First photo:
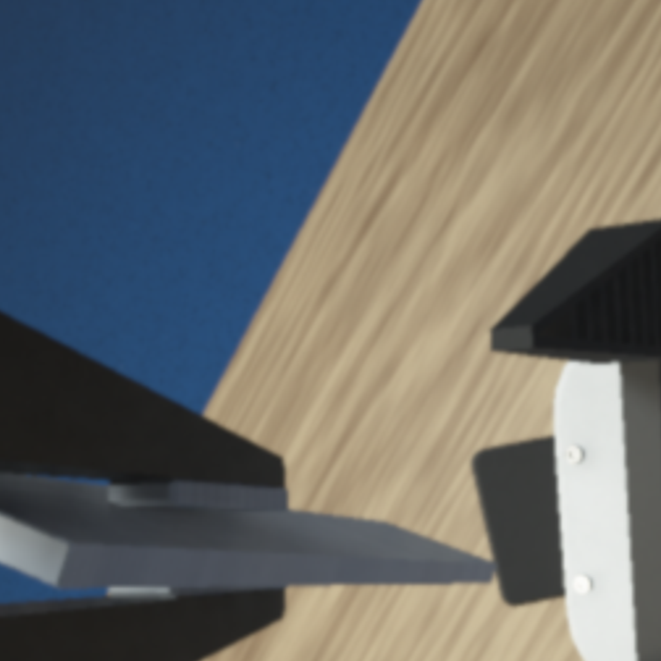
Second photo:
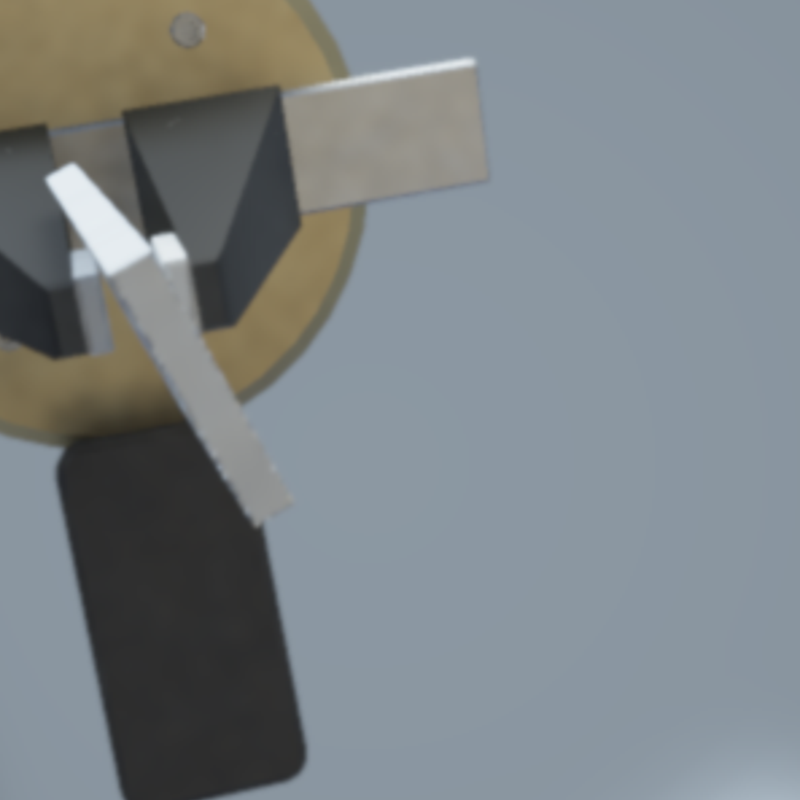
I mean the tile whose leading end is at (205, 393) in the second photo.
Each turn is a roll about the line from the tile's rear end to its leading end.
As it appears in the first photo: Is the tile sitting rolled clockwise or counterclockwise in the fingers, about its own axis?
clockwise
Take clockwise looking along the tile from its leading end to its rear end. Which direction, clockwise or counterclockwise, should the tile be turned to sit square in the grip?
clockwise
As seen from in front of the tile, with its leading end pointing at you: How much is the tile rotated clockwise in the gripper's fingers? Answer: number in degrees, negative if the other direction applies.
-19
